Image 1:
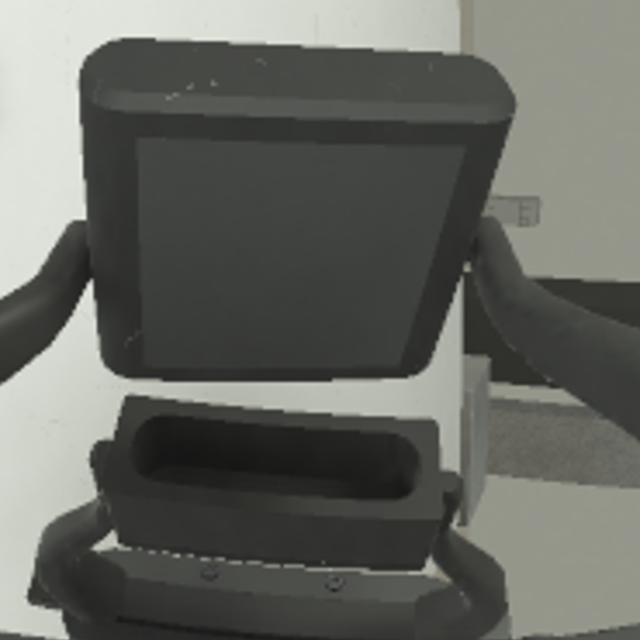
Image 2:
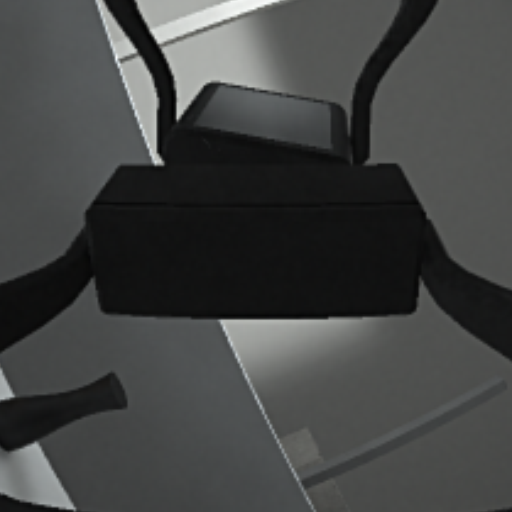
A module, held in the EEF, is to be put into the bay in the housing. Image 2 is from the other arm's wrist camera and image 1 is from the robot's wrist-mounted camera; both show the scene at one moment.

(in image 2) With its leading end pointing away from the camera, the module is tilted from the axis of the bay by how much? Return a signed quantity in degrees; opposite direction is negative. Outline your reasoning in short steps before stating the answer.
Leading end at (256, 169)
50 mm back along its center line: (272, 112)
If it were straight, that would be at (261, 117)
The difference has a component of 6.1 px towards the camera
At about 2.79 px/mm, that's 6.1 / 2.79 = 2.2 mm
Its rear end leans asin(2.2 / 50) = 3° that way, so its leading end points away from the camera
So: +3
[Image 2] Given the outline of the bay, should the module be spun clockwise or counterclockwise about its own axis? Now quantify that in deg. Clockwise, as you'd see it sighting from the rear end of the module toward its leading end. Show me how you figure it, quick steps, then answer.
Across its leading end, its midline runs from (165, 152) to (347, 184)
Matched to the bay, that would run from (165, 166) to (349, 170)
So it's rolled about 10° counterclockwise
So: Clockwise, 10 deg
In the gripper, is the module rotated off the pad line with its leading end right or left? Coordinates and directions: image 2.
Left
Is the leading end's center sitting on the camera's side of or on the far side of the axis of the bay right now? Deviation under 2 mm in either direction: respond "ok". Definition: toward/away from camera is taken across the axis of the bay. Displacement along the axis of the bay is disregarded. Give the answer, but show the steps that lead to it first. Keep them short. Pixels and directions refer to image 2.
Image 2: leading end at (256, 169), bay at (258, 215)
Image 1: leading end at (267, 350), bay at (275, 458)
Let g be the gap along the axis, d the offset away from image 2's camera, and s the offset to the right in image 2
s ≈ -1.5 mm
In image 2 it looks 12.1 mm out along the axis: 0.43 g - 0.9 d - 0.01 s = 12.1
In image 1 it looks 17.2 mm out along the axis: 0.54 g + 0.84 d + 0.03 s = 17.2
Solving: g = 30.3 mm, d = 1.0 mm
So: ok
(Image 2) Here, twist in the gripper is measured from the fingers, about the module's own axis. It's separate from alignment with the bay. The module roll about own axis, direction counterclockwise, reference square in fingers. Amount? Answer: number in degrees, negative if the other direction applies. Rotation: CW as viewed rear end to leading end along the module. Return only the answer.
+6
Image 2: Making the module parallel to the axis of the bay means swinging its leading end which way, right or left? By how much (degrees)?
Right, 4 deg
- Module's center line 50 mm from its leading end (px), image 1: (302, 88)
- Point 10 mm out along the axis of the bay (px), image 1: (275, 428)
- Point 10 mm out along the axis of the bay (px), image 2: (259, 196)
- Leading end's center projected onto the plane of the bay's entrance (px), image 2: (251, 219)
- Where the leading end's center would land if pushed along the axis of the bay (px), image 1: (266, 453)
